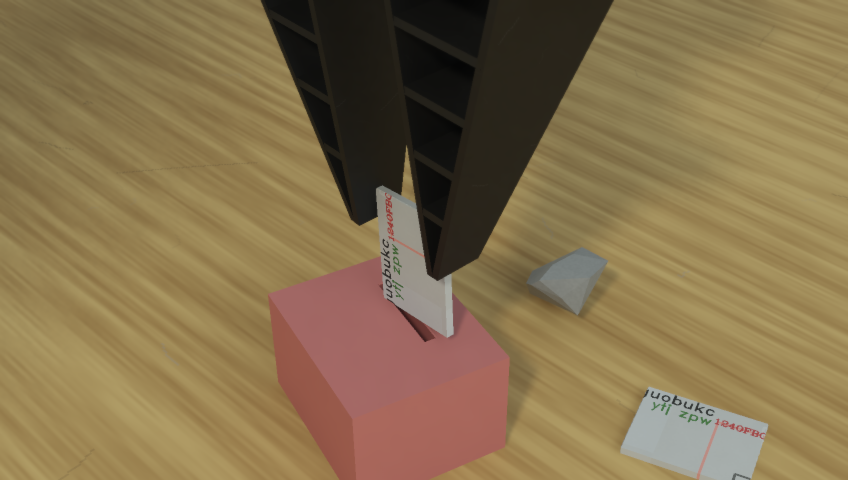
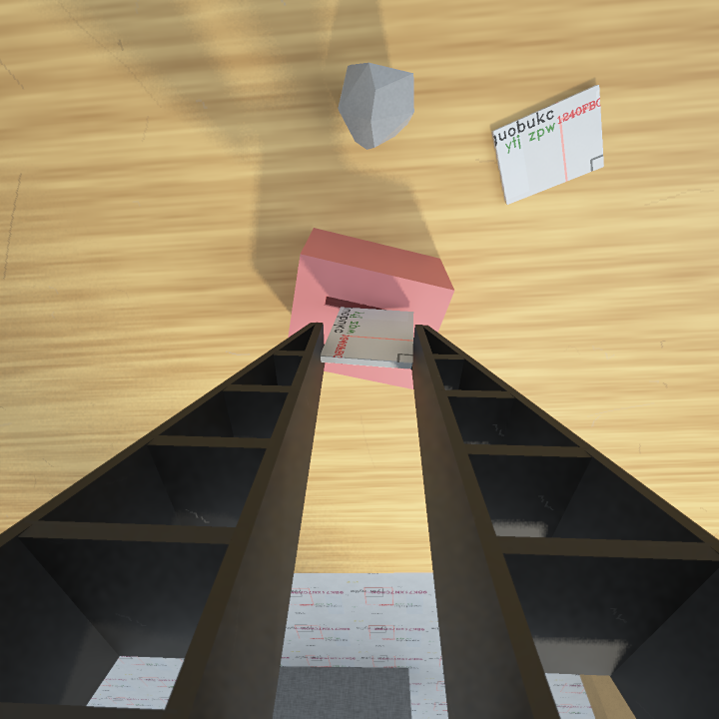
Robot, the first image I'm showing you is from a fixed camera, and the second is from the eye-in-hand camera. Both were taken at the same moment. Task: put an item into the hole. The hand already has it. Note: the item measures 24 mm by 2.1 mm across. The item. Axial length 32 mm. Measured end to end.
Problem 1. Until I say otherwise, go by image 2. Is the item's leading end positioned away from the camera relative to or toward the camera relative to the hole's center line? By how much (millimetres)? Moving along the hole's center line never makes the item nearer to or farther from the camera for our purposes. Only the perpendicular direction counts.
0.4 mm away
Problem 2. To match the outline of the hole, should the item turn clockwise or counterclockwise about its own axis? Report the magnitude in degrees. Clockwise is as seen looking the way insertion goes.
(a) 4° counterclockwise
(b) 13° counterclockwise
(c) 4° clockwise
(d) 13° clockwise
d
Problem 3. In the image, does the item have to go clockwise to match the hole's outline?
Yes.
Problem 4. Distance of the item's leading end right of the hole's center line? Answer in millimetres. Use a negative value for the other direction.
4.8
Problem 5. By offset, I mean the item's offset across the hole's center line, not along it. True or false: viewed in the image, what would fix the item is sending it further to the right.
False
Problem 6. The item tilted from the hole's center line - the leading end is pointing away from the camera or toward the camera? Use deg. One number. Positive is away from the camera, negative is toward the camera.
2
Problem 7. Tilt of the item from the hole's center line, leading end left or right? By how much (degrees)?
6° right
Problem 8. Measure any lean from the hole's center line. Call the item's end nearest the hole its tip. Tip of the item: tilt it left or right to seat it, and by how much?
Left by 6°
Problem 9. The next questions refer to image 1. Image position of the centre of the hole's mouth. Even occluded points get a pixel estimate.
(406, 309)
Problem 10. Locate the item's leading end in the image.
(417, 316)
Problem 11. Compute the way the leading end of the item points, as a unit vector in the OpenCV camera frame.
[0.04, 0.86, 0.51]
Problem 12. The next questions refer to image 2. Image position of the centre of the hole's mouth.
(362, 308)
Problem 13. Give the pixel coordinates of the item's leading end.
(376, 312)
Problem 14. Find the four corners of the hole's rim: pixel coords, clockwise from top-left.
(326, 296), (399, 313), (397, 320), (324, 304)
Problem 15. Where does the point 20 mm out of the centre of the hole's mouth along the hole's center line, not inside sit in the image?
(360, 339)
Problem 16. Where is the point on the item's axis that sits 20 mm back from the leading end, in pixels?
(370, 340)
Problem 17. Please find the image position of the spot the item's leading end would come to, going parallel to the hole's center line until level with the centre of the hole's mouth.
(376, 310)
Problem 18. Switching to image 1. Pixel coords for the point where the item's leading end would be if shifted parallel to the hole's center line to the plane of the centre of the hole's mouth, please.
(417, 320)
